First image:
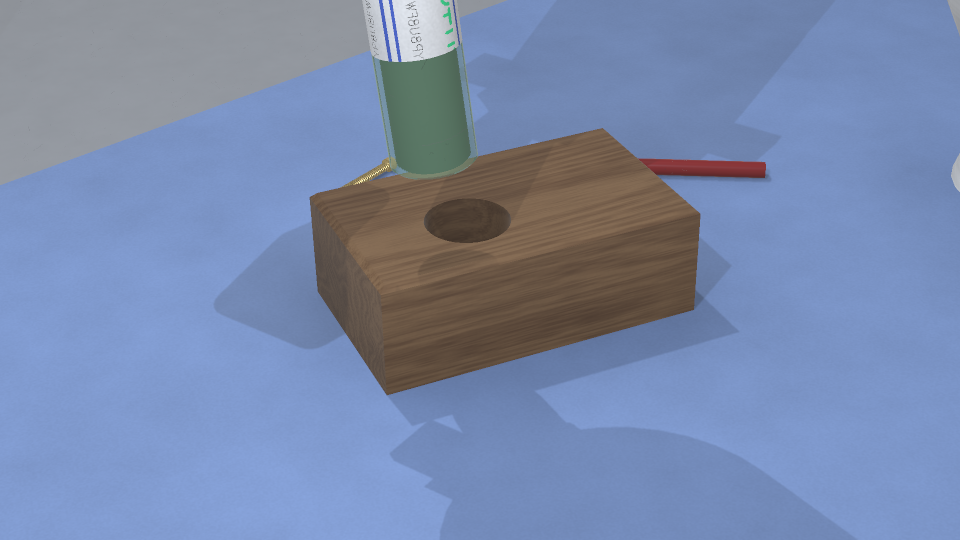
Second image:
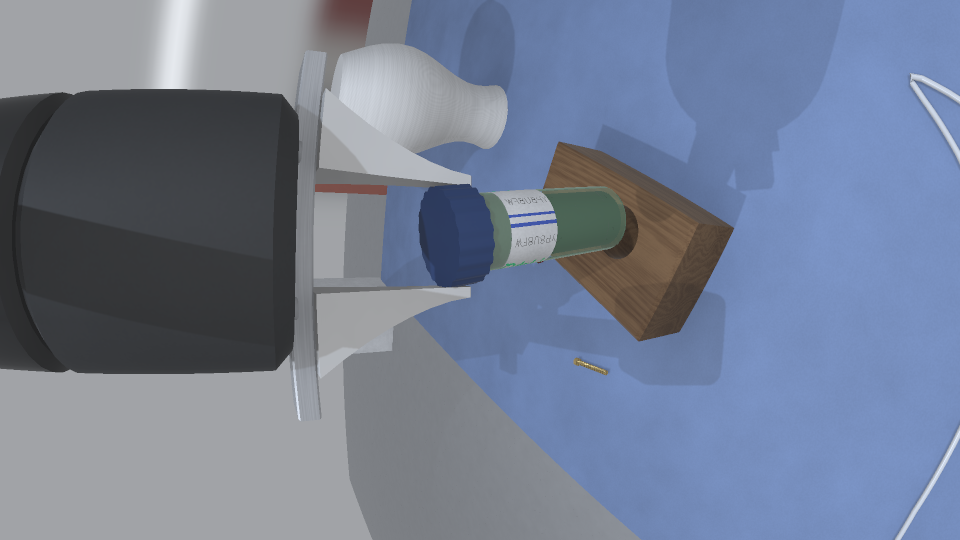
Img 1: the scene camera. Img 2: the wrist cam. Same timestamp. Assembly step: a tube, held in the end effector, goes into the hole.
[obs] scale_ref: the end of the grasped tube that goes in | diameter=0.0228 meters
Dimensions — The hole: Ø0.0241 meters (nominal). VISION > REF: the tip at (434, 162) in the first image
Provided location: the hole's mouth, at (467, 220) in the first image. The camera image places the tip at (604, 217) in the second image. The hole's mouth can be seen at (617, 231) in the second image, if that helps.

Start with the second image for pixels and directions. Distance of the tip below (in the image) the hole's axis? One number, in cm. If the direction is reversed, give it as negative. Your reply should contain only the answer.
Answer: -0.51

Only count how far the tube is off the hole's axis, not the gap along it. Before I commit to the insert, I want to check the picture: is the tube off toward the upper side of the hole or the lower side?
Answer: It's off toward the upper side in the picture.

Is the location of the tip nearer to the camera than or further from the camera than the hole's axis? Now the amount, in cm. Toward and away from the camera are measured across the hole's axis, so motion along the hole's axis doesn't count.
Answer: Nearer, 1.75 cm

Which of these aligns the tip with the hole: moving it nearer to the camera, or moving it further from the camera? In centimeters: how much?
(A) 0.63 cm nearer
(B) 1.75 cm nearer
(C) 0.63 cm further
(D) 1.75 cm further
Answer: D

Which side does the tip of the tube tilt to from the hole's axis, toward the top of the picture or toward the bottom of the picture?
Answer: Up
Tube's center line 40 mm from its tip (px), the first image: (411, 14)
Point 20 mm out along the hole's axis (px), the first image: (465, 155)
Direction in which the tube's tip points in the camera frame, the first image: [0.13, 0.88, 0.46]
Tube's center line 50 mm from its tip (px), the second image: (484, 231)
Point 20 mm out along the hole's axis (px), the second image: (584, 229)
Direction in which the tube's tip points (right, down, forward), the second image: [0.86, -0.14, 0.48]
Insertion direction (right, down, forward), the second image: [0.87, 0.00, 0.49]
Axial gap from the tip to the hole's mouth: 2.70 cm
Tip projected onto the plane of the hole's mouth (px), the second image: (649, 222)
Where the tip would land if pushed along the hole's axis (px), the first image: (437, 252)
